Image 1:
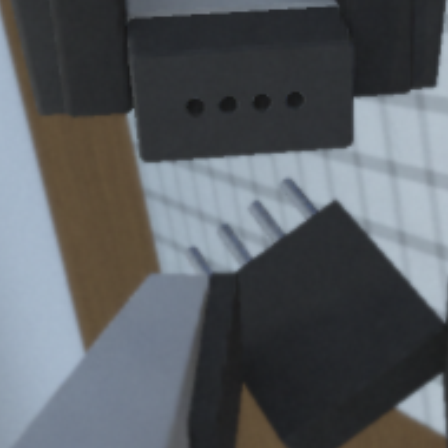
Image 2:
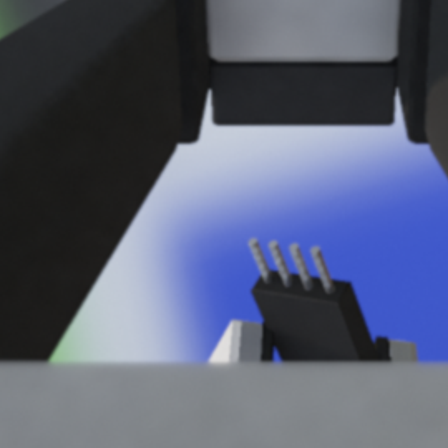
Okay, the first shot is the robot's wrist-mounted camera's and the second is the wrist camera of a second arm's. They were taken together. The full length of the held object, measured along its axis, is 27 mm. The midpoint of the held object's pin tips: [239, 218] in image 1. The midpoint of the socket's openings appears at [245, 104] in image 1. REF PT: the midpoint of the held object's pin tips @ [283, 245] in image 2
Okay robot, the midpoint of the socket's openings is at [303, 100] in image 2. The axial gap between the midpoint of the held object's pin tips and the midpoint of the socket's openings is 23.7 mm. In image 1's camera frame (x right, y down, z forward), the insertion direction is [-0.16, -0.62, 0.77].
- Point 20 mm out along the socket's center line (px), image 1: [266, 204]
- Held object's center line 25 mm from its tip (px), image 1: [363, 383]
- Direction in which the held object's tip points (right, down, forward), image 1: [-0.44, -0.58, 0.69]
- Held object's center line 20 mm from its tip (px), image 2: [322, 341]
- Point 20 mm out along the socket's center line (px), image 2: [303, 220]
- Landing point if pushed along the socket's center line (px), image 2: [281, 105]
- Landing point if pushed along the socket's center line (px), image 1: [217, 97]
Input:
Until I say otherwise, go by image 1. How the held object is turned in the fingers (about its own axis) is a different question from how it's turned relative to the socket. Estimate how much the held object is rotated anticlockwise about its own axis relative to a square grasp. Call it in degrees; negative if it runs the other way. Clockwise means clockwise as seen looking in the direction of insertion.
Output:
26
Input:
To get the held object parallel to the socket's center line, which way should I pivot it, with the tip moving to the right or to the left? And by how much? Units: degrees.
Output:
Right, 16°
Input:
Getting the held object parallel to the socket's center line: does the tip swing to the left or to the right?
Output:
Right
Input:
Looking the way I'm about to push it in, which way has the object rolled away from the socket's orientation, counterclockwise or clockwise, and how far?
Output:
Counterclockwise, 27°.
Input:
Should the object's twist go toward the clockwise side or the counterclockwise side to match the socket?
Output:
clockwise
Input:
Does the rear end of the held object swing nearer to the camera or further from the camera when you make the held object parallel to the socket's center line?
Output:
Nearer
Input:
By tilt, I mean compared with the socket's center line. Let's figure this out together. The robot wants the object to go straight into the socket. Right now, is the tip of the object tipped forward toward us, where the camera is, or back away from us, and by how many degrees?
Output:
Forward toward us, 3 degrees.
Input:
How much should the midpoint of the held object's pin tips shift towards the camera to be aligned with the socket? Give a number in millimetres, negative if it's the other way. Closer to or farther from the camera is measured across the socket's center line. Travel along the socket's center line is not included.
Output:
-1.4
